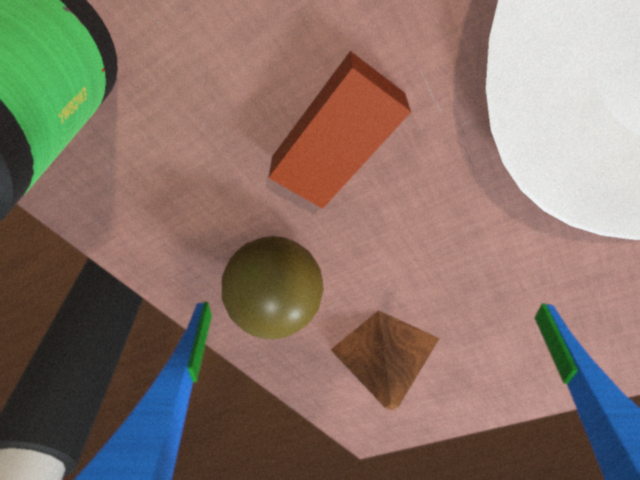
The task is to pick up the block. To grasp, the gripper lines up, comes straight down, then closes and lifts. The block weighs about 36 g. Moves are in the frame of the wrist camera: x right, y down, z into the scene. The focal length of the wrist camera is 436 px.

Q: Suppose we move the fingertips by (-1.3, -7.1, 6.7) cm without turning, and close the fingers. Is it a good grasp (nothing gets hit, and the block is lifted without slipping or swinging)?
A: Yes

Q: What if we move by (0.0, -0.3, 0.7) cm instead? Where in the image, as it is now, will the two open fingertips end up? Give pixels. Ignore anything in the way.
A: (215, 294) and (526, 295)

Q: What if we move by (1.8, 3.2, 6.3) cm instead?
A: (285, 358) and (508, 359)
